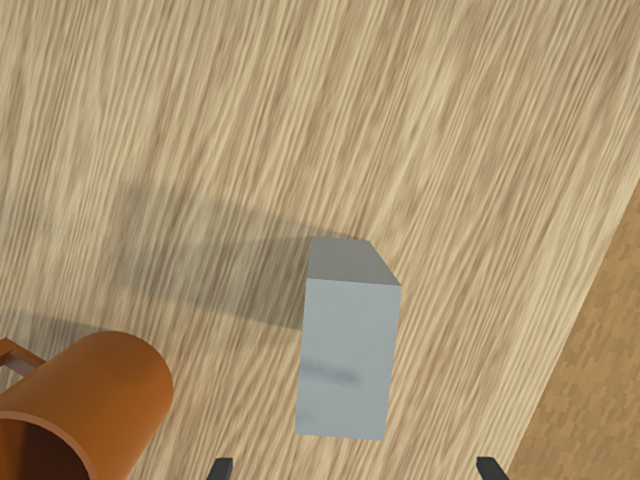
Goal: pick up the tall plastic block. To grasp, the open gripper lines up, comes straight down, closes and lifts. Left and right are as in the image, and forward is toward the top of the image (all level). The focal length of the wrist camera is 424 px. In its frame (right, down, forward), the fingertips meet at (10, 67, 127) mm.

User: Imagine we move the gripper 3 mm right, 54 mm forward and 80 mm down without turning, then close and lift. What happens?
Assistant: The fingers miss it, and close on air.
